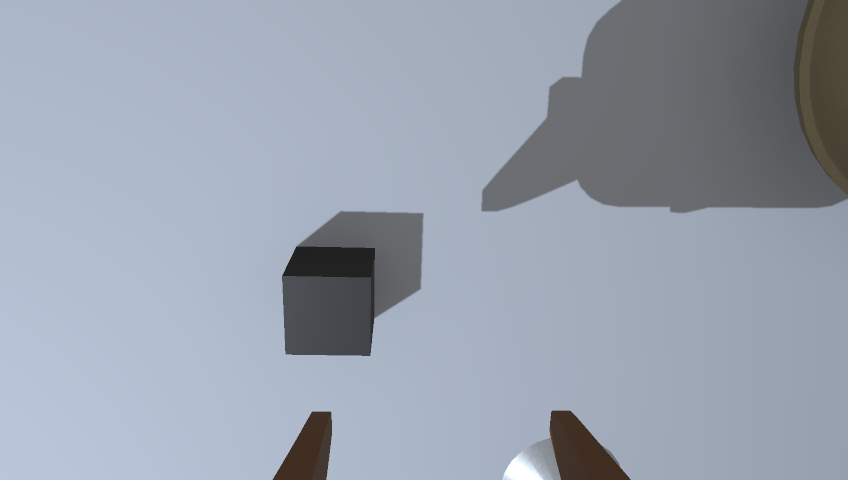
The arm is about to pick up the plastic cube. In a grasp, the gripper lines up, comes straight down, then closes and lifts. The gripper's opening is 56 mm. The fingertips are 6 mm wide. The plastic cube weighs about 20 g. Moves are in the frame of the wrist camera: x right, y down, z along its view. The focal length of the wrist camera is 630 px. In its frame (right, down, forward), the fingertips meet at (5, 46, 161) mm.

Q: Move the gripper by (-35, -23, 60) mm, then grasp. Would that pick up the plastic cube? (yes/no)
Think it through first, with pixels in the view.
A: Open fingertips: (256, 307) and (416, 307)
Their height above the table: 12 mm
Way in: clear.
The fingers overlap it by 16 mm from their tips.
Width at the pads: 27 mm
Once gripped, the pads press on it head-on.
Weight: about 20 g
Center of mass: (332, 299), 4 mm horizontally from the middle of where it's gripped
The pads can hold that.
Answer: yes

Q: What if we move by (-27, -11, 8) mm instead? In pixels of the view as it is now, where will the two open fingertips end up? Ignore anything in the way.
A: (237, 372) and (445, 372)

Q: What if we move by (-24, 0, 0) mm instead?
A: (238, 421) and (458, 420)

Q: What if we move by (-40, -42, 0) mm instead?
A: (175, 255) and (395, 256)

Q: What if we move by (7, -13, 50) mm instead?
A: (374, 339) and (541, 339)
